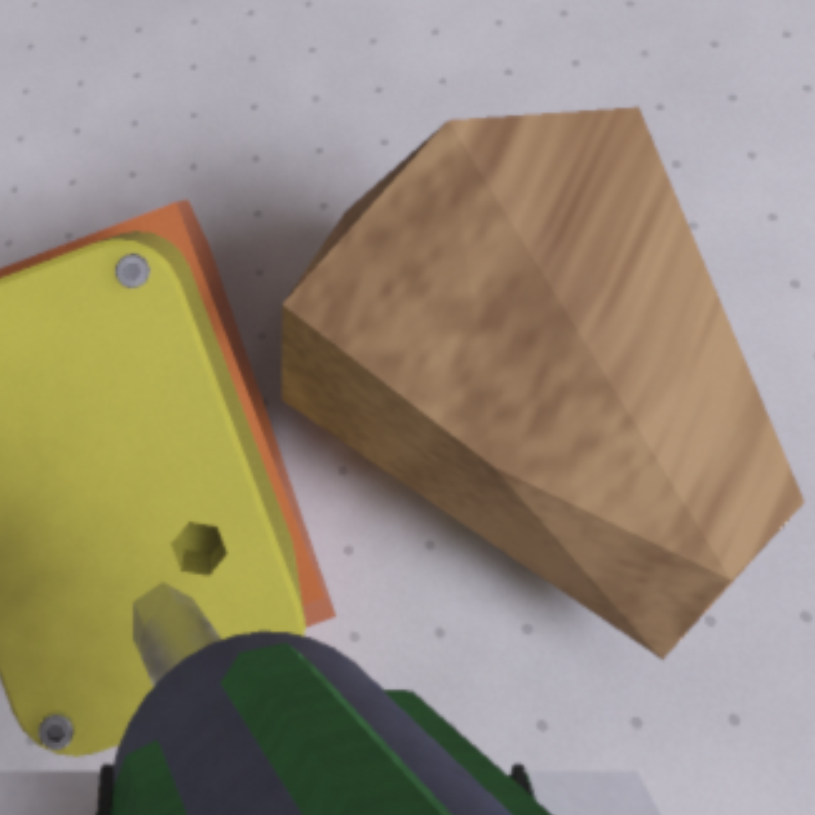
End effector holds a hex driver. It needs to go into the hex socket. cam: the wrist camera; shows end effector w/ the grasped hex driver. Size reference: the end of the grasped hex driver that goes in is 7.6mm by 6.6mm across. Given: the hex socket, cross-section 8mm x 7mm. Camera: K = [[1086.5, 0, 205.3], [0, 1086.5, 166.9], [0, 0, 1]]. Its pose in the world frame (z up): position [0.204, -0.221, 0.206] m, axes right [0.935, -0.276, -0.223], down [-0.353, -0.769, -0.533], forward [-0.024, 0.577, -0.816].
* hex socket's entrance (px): (199, 548)
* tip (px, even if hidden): (162, 617)
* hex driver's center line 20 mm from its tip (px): (196, 676)
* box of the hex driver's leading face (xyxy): [136, 587, 188, 647]
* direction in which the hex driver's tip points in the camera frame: [-0.19, 0.13, 0.97]
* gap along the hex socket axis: 34 mm
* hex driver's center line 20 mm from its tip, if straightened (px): (146, 705)
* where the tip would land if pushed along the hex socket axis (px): (180, 521)
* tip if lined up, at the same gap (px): (187, 652)
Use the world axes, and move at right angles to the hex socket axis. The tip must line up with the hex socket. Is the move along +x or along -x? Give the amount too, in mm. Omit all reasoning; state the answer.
1 mm +x
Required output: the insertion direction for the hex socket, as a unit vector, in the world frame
[0.00, 0.55, -0.83]
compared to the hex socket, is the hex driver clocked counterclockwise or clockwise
clockwise
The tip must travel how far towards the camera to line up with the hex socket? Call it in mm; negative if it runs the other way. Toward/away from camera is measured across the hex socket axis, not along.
-3
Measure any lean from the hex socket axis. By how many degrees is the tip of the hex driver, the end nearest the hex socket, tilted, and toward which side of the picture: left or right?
12° to the left
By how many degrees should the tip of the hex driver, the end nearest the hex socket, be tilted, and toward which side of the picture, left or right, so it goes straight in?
12° to the right
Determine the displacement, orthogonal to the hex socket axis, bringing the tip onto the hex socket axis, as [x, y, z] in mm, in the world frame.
[1.2, -3.7, -2.5]
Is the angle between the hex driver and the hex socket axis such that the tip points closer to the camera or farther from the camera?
farther
